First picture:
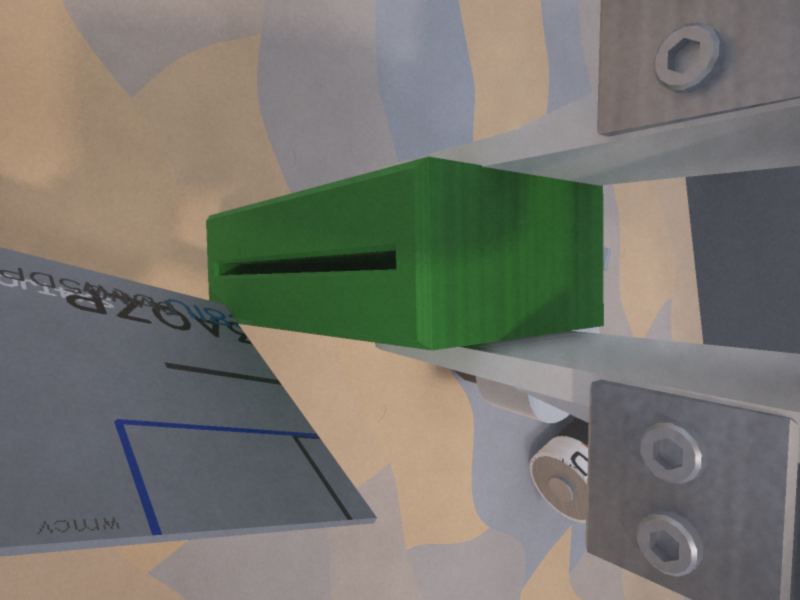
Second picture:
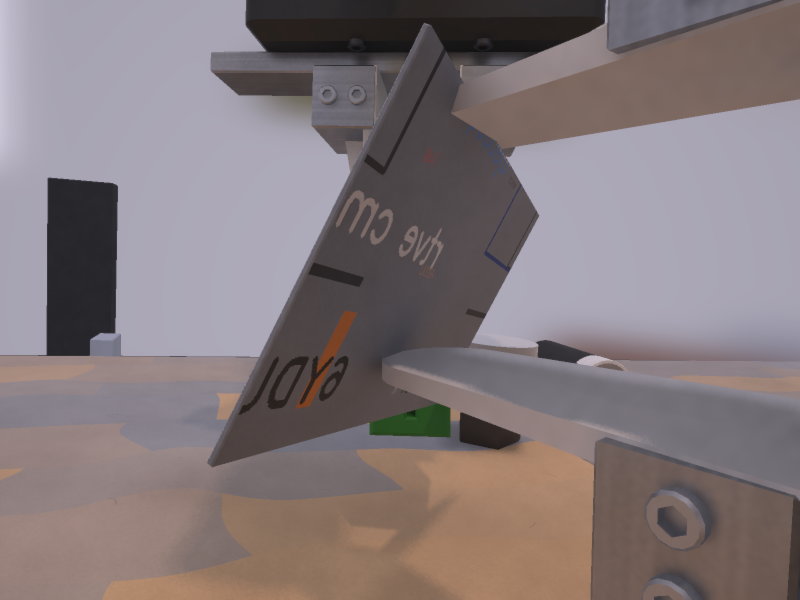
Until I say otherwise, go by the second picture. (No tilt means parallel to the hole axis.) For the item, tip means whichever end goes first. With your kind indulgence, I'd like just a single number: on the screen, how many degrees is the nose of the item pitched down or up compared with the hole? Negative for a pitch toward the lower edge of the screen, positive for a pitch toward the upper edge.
-8°

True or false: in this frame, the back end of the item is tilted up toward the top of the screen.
True

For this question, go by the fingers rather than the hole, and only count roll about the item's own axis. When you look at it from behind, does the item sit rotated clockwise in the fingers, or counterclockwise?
clockwise

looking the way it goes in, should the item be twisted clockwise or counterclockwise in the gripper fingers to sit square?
counterclockwise

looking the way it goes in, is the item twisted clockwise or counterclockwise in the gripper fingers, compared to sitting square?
clockwise

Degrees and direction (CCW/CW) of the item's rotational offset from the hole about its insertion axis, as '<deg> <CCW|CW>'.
28 CW

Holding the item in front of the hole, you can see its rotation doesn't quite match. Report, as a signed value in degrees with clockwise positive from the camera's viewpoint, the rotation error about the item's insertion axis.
+28 degrees

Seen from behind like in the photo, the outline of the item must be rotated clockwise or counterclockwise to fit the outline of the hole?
counterclockwise

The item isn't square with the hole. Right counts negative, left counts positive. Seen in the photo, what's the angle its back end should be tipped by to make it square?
-16°

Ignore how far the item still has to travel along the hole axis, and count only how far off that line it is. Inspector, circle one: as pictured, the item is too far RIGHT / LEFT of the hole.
Right

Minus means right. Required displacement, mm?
19.4 mm
